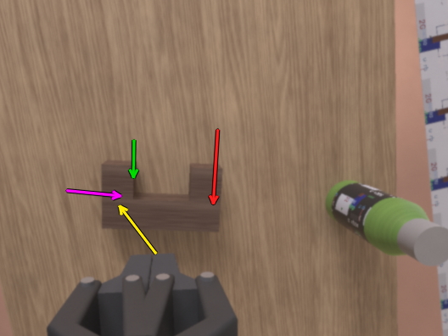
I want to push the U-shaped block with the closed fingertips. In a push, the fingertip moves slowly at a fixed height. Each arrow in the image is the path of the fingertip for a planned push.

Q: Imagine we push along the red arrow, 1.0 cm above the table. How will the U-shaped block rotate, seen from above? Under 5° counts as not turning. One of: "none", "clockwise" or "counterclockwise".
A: clockwise
